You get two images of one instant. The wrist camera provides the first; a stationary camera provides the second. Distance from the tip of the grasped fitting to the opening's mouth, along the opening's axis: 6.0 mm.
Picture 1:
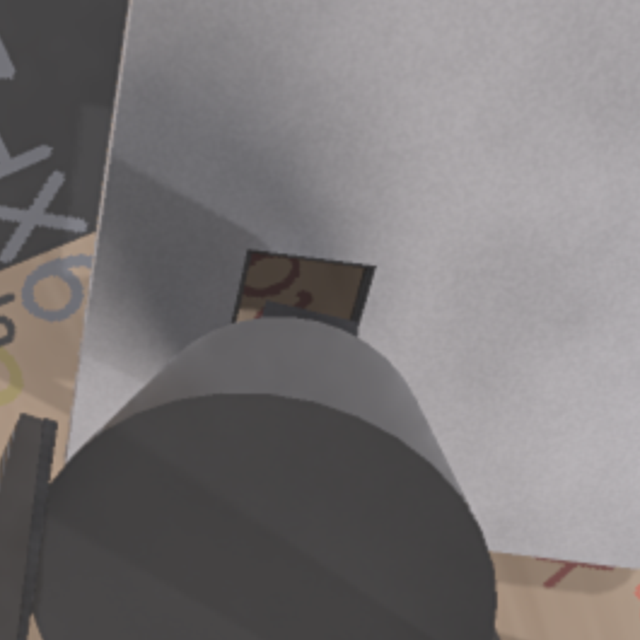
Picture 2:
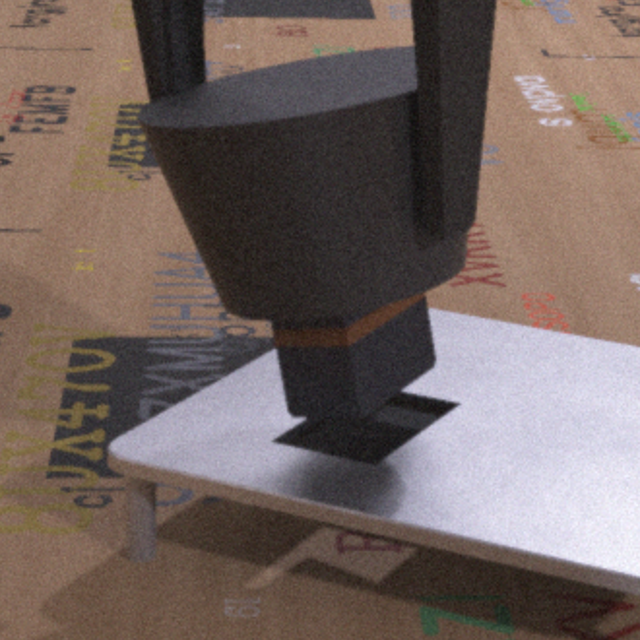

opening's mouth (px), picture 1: [288, 351]
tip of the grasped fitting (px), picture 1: [291, 382]
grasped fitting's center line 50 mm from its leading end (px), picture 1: [251, 592]
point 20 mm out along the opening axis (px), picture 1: [303, 419]
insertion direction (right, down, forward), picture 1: [0.04, -0.56, 0.82]
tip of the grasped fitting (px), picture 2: [365, 392]
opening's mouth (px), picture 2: [368, 422]
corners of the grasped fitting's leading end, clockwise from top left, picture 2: [292, 418], [367, 367], [434, 367], [362, 418]
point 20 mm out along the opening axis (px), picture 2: [371, 308]
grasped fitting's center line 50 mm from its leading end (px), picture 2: [312, 97]
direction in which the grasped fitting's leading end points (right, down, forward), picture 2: [0.15, 0.96, 0.23]
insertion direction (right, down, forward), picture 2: [-0.04, 0.96, 0.28]
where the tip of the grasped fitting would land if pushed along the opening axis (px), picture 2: [364, 426]
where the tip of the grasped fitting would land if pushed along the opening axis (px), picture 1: [286, 362]

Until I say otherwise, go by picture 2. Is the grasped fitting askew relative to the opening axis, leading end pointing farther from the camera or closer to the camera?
closer

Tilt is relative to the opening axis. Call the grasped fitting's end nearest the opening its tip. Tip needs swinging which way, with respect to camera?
Away from the camera.

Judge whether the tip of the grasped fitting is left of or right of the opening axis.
left

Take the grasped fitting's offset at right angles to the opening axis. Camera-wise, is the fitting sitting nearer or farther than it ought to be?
nearer

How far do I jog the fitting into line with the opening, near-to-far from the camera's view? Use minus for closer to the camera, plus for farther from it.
+1.9 mm

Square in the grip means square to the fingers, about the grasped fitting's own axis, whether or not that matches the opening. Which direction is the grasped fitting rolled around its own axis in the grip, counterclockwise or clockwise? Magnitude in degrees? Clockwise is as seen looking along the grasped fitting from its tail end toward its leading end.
counterclockwise, 13°

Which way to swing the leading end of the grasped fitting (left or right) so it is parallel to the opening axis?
left

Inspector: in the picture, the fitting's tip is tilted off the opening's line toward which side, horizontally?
Right

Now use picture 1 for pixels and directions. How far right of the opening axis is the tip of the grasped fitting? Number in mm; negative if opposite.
-0.6
